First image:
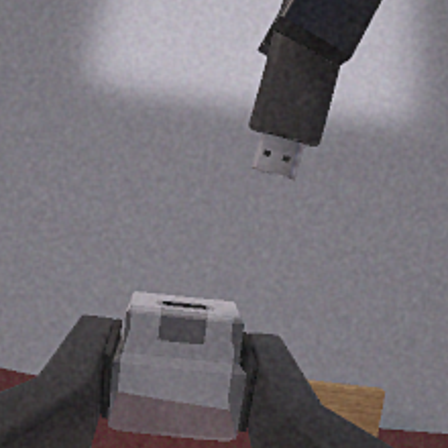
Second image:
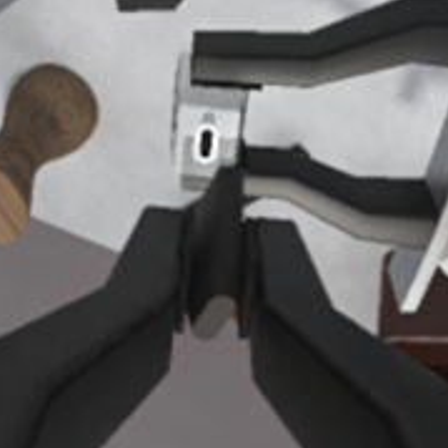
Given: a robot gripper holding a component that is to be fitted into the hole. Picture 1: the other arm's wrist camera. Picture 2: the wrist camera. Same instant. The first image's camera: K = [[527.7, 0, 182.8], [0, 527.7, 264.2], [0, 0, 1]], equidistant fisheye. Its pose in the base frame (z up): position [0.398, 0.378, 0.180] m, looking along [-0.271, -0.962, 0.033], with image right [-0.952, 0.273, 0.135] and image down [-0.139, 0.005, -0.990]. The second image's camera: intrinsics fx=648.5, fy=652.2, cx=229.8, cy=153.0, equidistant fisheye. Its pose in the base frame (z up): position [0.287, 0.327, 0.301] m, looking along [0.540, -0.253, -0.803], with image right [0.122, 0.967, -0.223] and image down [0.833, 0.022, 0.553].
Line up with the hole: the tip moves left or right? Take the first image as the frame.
left

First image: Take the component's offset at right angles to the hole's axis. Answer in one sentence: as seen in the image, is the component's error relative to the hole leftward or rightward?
Its error is rightward.

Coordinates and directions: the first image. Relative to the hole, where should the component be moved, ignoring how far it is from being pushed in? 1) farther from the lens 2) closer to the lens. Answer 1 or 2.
1

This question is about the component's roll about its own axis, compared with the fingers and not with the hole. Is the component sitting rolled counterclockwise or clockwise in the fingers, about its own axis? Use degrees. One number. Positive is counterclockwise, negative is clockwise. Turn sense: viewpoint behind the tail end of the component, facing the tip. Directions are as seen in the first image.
-20

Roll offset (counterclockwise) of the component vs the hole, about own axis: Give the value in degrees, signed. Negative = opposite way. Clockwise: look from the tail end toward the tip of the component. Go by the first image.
-20

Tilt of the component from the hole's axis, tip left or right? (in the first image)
left

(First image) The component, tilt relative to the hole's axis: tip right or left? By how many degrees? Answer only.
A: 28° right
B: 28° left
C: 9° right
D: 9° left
D
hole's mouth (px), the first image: [185, 305]
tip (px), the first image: [272, 174]
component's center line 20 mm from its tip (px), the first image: [301, 70]
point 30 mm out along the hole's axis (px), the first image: [203, 146]
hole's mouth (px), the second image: [205, 143]
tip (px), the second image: [220, 174]
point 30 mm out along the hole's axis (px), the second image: [197, 231]
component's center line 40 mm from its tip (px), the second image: [213, 313]
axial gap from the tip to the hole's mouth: 26.4 mm
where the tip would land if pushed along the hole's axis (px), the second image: [225, 100]
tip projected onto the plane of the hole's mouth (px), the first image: [253, 316]
